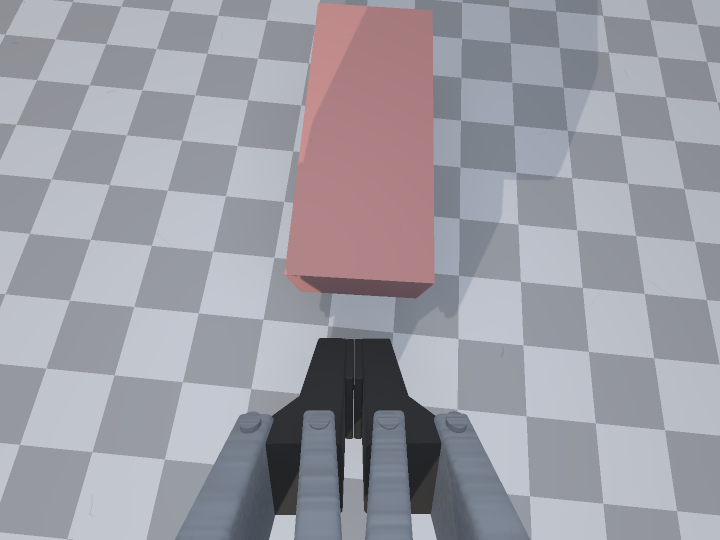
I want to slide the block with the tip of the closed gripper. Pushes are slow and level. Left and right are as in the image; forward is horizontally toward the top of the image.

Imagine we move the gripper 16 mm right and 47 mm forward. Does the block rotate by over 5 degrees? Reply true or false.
true
